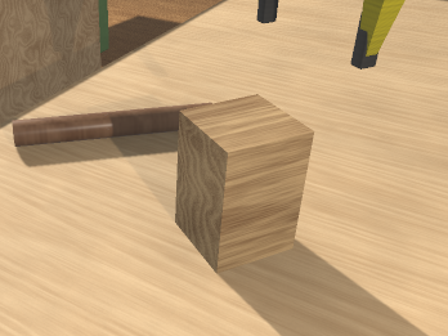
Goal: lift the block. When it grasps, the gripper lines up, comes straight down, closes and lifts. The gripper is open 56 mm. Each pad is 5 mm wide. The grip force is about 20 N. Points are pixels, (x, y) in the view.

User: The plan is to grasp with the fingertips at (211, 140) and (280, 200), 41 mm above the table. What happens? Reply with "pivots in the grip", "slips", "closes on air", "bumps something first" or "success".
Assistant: success
